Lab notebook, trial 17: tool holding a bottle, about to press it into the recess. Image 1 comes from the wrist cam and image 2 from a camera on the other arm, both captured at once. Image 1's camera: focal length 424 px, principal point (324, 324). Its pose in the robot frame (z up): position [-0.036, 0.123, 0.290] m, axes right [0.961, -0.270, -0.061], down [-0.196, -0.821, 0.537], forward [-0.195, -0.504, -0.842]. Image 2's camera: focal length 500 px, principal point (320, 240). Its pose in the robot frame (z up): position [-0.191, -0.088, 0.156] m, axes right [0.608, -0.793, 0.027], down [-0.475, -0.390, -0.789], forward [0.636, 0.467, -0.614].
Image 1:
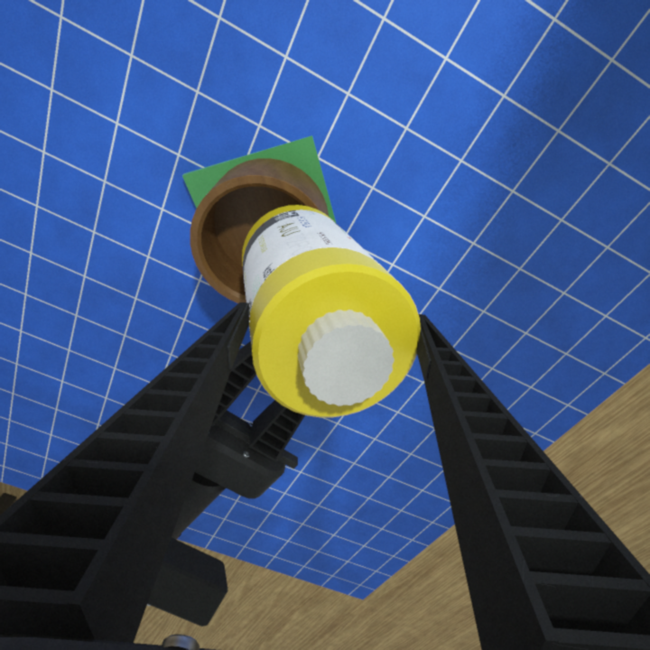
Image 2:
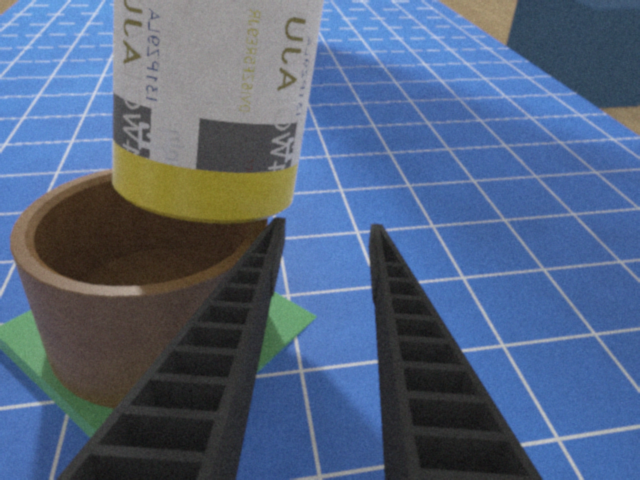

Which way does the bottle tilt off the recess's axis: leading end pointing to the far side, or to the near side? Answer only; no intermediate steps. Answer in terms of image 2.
near side
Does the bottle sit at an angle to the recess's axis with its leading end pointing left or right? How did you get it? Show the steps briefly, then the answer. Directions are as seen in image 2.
Leading end at (206, 191)
50 mm back along its center line: (218, 43)
If it were straight, that would be at (196, 45)
The difference has a component of 24.1 px right
At about 3.29 px/mm, that's 24.1 / 3.29 = 7.3 mm
Its rear end leans asin(7.3 / 50) = 8° that way, so its leading end points left
=> left
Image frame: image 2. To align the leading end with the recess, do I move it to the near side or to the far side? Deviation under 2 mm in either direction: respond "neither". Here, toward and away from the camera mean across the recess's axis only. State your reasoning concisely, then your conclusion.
Image 2: leading end at (206, 191), recess at (147, 216)
Image 1: leading end at (295, 258), recess at (260, 247)
Let g be the gap along the axis, d the offset away from image 2's camera, and s the offset to the right in image 2
s ≈ 20.9 mm
In image 2 it looks 6.6 mm out along the axis: 0.85 g + 0.52 d - 0.03 s = 6.6
In image 1 it looks -1.0 mm out along the axis: 0.38 g - 0.92 d = -1.0
Solving: g = 6.3 mm, d = 3.7 mm
=> near side
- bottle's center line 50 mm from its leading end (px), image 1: (309, 287)
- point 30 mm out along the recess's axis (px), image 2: (135, 135)
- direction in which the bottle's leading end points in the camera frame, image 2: [-0.17, 0.91, 0.39]
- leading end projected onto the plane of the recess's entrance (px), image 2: (207, 206)
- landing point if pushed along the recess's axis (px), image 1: (295, 254)
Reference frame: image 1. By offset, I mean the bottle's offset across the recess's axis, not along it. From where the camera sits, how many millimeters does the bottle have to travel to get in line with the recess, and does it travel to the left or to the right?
21.2 mm, to the left
